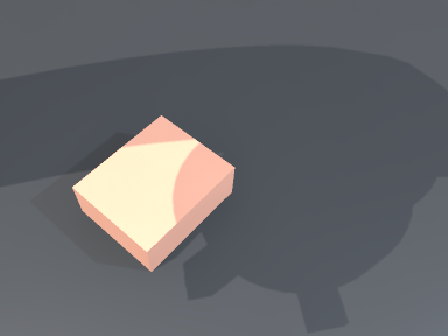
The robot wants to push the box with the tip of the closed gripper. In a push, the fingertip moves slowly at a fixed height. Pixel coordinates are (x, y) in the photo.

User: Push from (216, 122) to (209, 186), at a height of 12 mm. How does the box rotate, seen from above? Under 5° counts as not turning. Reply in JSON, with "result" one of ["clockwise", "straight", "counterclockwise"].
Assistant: {"result": "clockwise"}
